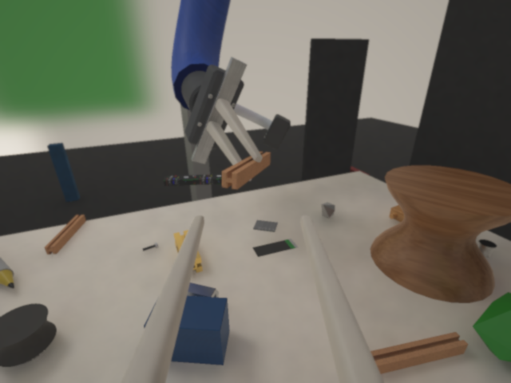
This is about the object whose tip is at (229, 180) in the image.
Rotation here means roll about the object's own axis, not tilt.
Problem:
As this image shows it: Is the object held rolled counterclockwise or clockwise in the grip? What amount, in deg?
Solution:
counterclockwise, 26°
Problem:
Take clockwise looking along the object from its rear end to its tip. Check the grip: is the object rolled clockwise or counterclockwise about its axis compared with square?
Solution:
clockwise
